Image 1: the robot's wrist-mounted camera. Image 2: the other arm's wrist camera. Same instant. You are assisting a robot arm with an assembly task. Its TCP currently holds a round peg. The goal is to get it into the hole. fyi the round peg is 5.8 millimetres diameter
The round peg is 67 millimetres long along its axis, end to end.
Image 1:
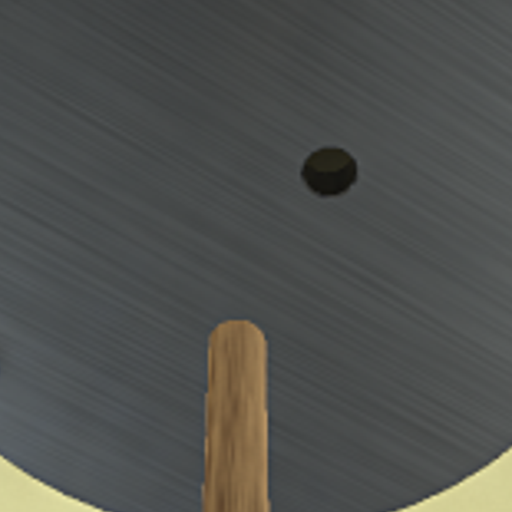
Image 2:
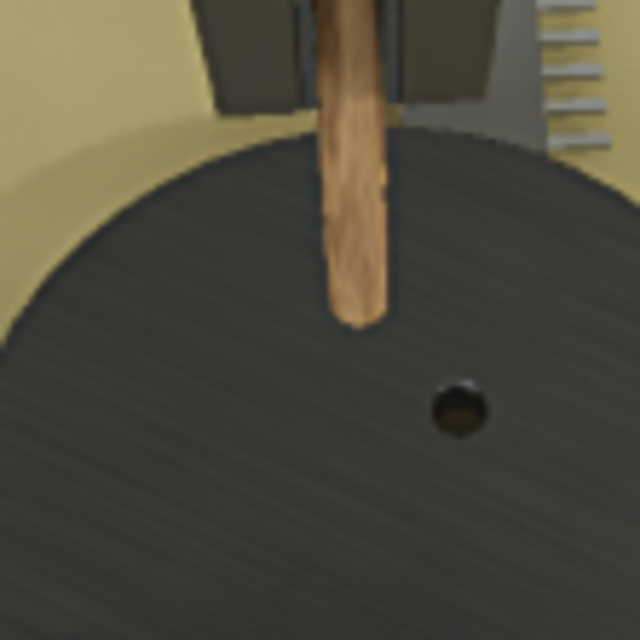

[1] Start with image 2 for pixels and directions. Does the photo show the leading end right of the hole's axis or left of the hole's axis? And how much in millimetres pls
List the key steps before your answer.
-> Leading end at (358, 299), hole at (459, 409)
Gap along the axis ≈ 33.1 mm
Pushed straight in, it lands at (365, 440)
Its miss has a component of 94.3 px left
Scale that way ≈ 8.89 px/mm
Offset = 94.3 / 8.89 = 10.6 mm
Answer: 10.6 mm left
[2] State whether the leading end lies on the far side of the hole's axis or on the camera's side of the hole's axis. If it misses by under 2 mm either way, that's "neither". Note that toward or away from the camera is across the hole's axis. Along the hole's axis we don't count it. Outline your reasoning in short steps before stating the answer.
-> Image 2: leading end at (358, 299), hole at (459, 409)
Image 1: leading end at (237, 343), hole at (329, 173)
Let g be the gap along the axis, d the offset away from image 2's camera, and s the offset to the right in image 2
s ≈ -10.6 mm
In image 2 it looks 10.8 mm out along the axis: 0.44 g + 0.9 d + 0.03 s = 10.8
In image 1 it looks 16.3 mm out along the axis: 0.45 g - 0.87 d + 0.18 s = 16.3
Solving: g = 33.1 mm, d = -3.8 mm
Answer: camera's side
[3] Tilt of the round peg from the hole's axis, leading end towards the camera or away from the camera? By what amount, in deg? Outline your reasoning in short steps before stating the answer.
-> If it were straight, the round peg would be seen about 28° from end-on
It's seen about 28° from end-on
Its rear end leans 28 - 28 = 0°
Answer: 0°
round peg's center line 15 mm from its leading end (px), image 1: (236, 429)
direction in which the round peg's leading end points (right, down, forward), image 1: [-0.01, -0.57, 0.82]
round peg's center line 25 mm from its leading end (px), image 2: (352, 171)
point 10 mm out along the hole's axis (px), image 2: (460, 369)
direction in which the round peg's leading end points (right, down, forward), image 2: [-0.04, 0.37, 0.93]
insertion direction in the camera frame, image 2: [-0.04, 0.37, 0.93]
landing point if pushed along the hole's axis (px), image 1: (238, 194)
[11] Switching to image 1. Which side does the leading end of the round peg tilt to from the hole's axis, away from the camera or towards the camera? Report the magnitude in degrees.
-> 0°
